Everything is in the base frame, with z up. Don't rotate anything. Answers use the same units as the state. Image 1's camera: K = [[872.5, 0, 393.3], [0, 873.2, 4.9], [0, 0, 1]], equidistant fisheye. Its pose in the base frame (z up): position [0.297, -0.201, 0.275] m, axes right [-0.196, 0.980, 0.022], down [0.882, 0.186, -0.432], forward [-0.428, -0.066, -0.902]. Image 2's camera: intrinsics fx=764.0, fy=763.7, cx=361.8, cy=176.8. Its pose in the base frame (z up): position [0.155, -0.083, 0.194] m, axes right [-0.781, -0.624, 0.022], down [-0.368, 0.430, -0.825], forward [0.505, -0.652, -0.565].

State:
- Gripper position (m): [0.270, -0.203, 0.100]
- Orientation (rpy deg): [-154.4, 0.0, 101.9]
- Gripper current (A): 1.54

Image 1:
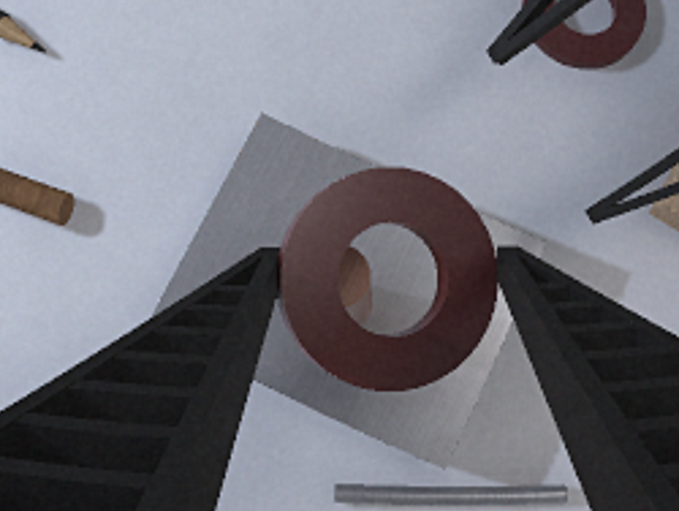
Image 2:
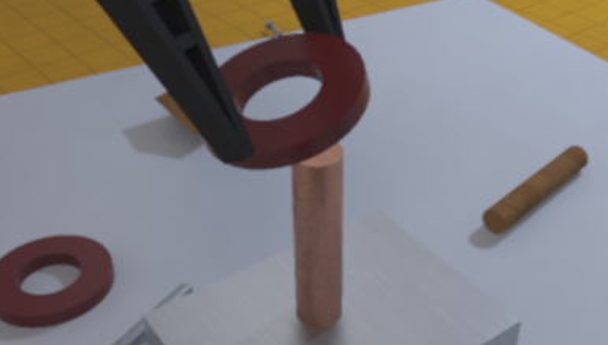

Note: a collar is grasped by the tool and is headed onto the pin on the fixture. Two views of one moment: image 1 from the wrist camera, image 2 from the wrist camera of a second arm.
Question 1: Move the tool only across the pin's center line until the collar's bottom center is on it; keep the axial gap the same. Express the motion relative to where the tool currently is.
[-0.001, -0.011, 0.000]
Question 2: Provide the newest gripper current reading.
1.54 A
